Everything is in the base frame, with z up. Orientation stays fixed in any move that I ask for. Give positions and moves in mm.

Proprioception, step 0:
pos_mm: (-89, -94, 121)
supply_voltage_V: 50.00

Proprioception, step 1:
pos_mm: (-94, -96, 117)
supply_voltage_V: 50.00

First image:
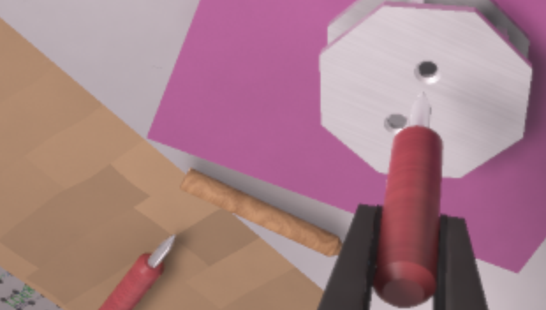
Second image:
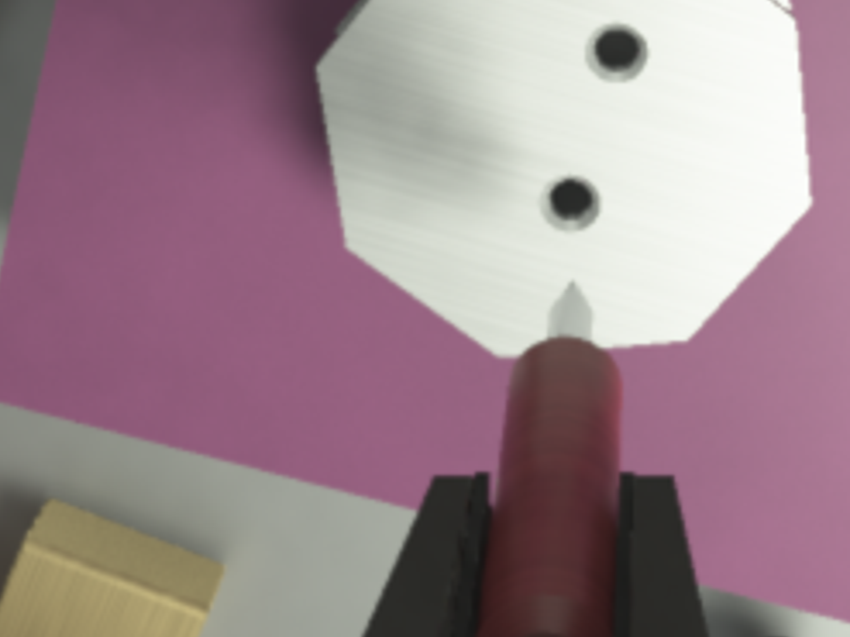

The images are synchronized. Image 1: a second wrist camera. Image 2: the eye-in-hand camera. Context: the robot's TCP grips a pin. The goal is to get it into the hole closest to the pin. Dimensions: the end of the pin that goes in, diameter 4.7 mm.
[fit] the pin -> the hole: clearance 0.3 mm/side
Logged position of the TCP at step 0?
(-89, -94, 121)
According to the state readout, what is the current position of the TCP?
(-94, -96, 117)
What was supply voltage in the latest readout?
50.00 V
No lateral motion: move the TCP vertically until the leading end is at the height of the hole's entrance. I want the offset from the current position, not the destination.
(0, 0, -14)
